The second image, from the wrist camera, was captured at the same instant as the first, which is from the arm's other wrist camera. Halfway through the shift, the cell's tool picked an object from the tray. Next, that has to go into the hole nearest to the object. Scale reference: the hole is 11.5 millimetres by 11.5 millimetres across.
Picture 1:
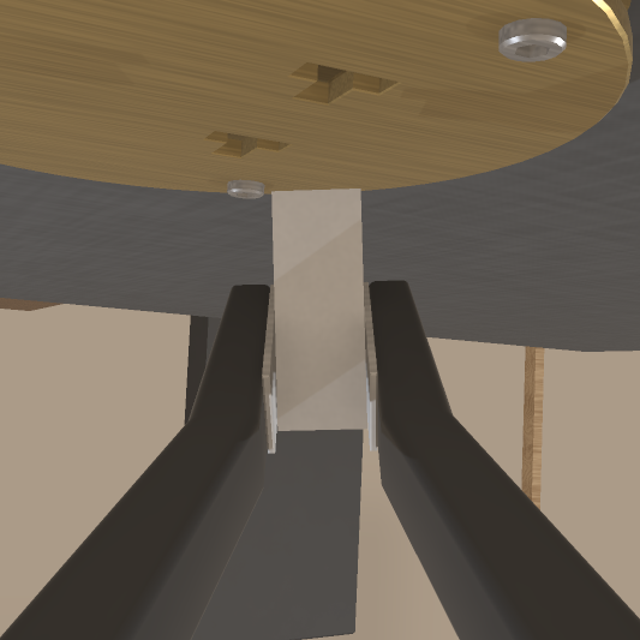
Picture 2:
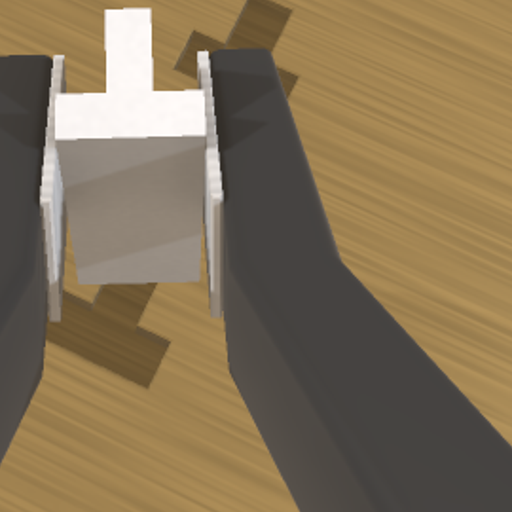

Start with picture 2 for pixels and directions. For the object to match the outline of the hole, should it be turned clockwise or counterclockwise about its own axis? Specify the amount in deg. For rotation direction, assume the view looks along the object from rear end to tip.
clockwise, 27°
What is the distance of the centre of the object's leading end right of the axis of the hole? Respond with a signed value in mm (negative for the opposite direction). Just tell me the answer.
0.7
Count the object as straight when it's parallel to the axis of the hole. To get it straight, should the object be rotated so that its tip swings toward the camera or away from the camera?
Away from the camera
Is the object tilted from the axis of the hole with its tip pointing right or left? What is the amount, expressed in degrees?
right, 5°
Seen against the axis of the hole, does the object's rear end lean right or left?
left
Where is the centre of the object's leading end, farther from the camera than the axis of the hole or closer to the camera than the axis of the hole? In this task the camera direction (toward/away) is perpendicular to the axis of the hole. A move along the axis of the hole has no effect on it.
farther
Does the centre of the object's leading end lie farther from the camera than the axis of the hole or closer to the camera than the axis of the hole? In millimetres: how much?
farther, 3.3 mm
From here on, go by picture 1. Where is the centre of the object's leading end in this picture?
(316, 197)
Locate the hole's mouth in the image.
(331, 88)
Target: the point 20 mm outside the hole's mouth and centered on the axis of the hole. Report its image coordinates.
(324, 259)
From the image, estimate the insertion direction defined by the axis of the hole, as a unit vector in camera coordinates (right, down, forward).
[0.05, -1.00, 0.08]
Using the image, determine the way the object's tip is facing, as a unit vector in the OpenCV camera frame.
[-0.03, -1.00, 0.02]
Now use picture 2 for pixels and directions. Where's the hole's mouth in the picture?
(118, 305)
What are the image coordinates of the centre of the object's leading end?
(137, 227)
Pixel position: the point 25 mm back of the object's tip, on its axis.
(130, 85)
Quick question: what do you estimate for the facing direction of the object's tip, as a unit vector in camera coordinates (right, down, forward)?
[0.04, 0.46, 0.89]
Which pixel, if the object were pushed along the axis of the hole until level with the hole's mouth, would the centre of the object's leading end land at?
(131, 272)
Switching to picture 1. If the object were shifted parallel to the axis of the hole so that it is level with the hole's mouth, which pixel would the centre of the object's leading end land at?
(321, 96)
